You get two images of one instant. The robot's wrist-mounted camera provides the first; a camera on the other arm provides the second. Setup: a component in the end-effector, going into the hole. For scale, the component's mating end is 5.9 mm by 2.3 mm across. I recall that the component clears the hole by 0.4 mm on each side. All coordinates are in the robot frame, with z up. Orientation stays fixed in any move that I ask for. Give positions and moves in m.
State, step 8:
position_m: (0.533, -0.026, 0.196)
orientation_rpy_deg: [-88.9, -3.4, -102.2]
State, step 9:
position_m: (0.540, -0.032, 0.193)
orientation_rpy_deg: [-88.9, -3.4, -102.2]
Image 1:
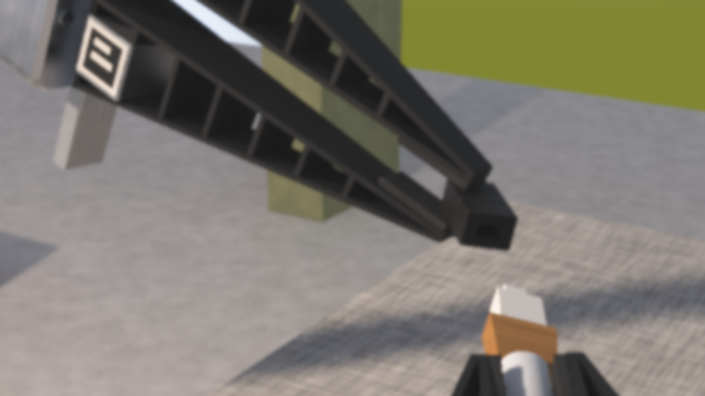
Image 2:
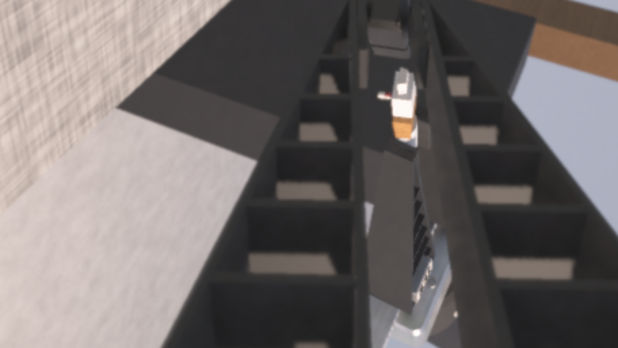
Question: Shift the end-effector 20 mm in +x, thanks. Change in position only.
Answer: (0.020, 0.000, 0.000)

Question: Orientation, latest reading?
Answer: [-88.9, -3.4, -102.2]
